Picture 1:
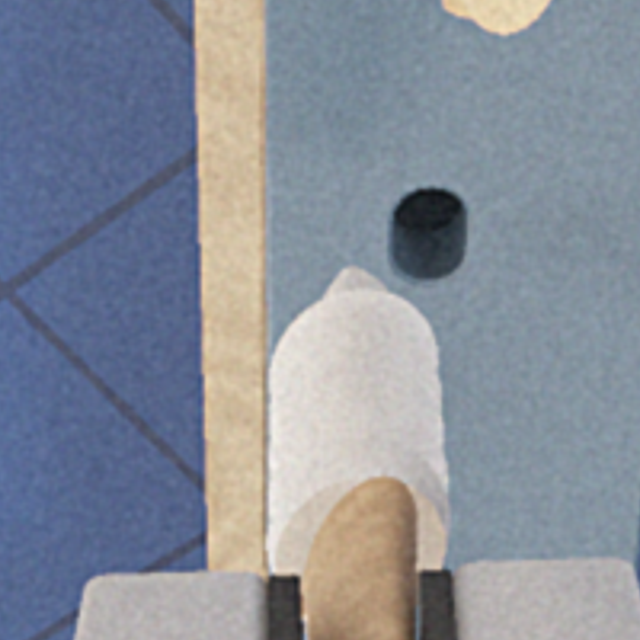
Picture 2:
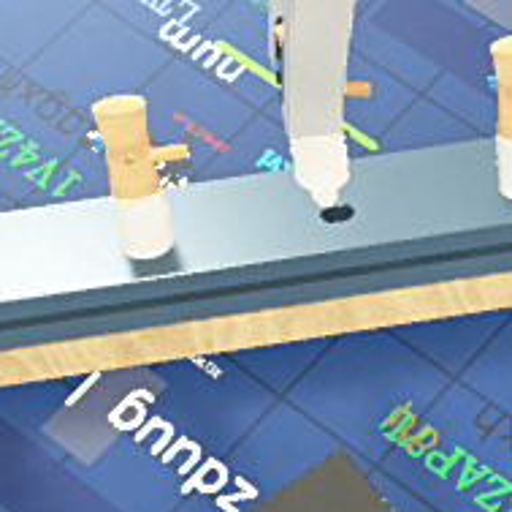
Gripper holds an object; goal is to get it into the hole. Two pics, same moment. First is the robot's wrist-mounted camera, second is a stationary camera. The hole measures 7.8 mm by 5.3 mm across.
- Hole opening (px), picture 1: [429, 237]
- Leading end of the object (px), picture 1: [350, 284]
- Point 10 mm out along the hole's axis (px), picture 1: [436, 315]
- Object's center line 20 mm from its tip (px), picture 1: [356, 464]
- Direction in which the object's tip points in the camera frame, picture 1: [-0.01, -0.57, 0.82]
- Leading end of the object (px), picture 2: [326, 204]
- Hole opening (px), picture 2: [337, 212]
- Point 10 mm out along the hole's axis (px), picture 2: [333, 184]
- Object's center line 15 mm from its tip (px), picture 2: [320, 160]
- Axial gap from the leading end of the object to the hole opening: 10 mm
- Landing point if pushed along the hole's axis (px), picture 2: [330, 232]
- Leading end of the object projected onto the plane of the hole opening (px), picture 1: [348, 209]
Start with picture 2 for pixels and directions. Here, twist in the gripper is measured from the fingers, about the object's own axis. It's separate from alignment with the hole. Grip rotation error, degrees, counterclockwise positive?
-19°
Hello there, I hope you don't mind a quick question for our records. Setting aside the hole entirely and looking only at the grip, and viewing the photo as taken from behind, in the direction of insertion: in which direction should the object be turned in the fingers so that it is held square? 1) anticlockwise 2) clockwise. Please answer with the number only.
1
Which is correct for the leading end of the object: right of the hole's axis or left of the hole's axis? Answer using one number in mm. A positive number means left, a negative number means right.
2
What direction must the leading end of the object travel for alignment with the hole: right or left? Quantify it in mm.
2 mm right
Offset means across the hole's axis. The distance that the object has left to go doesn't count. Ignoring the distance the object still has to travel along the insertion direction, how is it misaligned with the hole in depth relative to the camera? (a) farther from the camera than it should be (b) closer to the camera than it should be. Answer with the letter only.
b
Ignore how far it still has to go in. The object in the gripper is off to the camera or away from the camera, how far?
To the camera, 6 mm.
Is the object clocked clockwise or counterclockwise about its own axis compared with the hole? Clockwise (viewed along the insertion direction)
Clockwise
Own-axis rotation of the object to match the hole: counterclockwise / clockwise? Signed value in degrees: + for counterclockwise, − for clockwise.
16
